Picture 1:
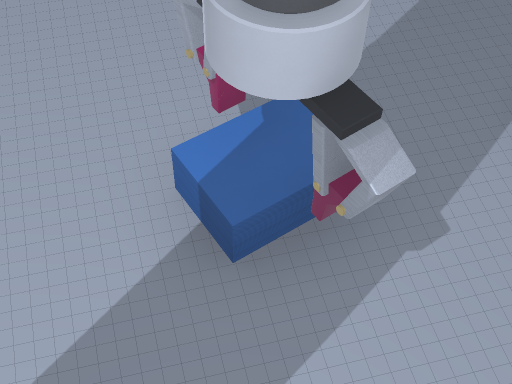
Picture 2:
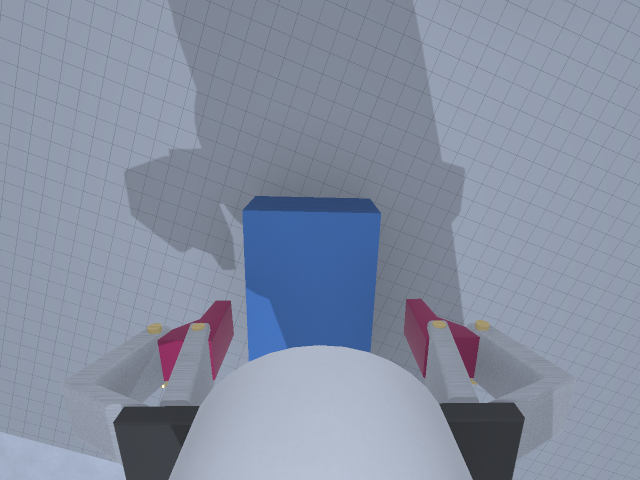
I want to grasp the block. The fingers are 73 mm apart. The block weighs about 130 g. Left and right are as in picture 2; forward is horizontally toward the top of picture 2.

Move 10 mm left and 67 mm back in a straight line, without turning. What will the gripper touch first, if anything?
Nothing
